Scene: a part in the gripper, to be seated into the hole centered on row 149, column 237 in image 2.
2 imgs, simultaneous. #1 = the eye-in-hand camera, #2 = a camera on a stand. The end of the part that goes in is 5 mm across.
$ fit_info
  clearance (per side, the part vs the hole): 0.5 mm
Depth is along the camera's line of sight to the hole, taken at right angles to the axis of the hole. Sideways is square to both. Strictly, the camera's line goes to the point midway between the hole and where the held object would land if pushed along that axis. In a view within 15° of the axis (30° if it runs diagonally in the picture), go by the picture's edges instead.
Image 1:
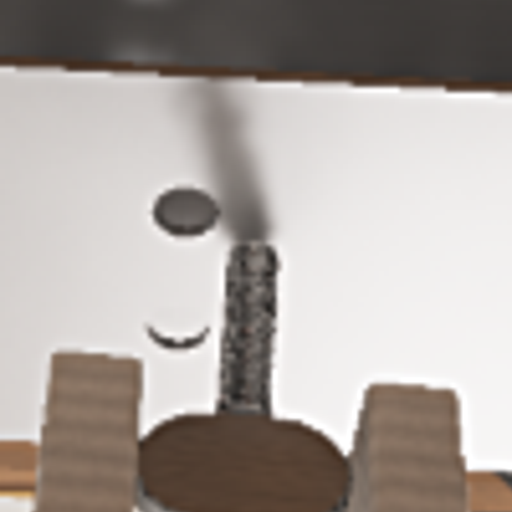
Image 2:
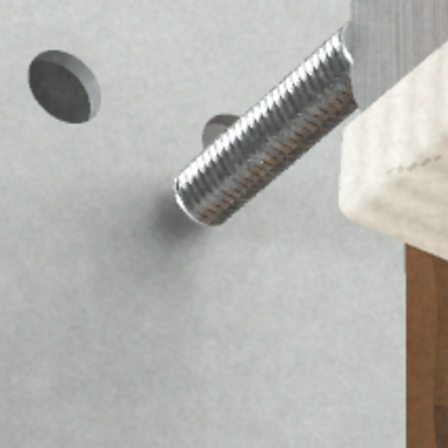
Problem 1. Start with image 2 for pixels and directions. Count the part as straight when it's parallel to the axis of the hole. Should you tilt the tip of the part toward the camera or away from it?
away
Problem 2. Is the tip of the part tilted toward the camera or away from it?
toward
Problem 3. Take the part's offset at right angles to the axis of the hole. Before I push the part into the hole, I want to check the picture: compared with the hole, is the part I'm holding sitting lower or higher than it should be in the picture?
lower
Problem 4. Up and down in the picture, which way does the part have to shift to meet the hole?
Up
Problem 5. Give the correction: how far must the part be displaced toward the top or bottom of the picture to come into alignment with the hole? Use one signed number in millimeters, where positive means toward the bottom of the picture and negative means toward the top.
-0.9 mm
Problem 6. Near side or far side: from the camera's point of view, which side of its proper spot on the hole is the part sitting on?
Near side
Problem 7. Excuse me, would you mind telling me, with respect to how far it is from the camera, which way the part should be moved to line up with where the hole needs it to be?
Farther from the camera
